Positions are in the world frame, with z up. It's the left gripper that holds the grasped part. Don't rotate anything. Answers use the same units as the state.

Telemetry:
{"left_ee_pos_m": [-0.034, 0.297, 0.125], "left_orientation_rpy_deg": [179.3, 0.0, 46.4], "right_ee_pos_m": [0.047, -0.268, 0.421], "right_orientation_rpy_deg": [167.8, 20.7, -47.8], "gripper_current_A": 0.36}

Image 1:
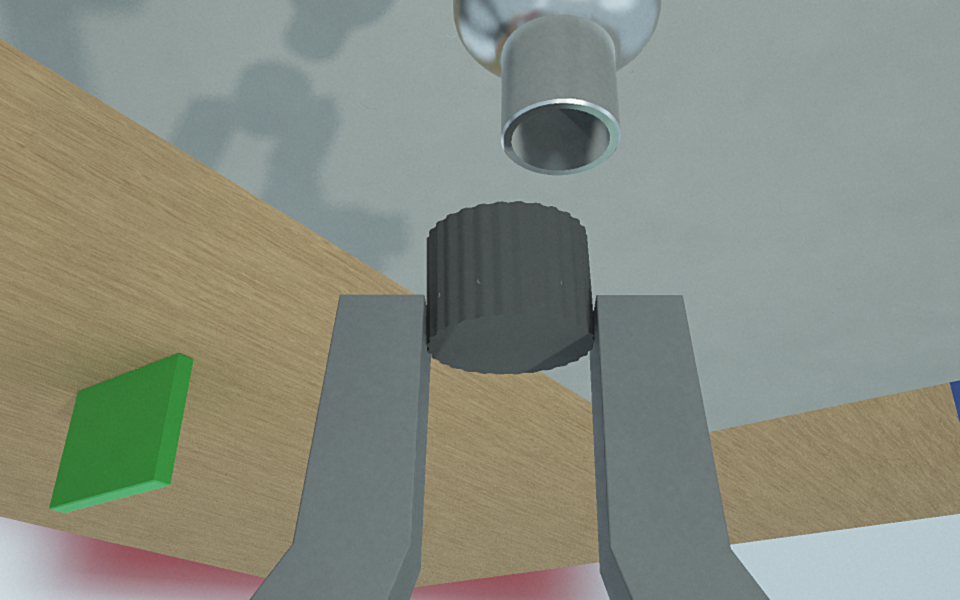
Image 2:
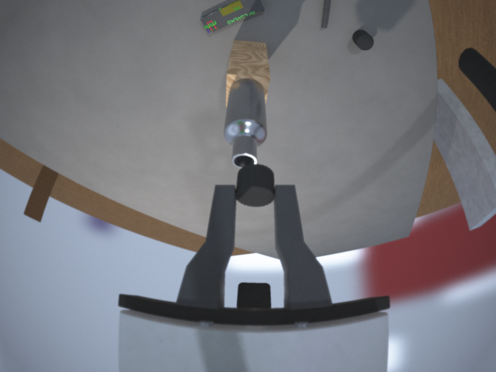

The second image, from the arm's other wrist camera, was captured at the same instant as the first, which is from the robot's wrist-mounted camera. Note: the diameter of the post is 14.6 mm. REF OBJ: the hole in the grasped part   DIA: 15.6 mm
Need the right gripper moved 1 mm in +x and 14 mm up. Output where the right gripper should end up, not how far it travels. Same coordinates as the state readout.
[0.048, -0.268, 0.435]

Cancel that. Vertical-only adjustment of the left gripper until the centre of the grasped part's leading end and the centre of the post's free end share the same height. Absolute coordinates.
[-0.034, 0.297, 0.113]
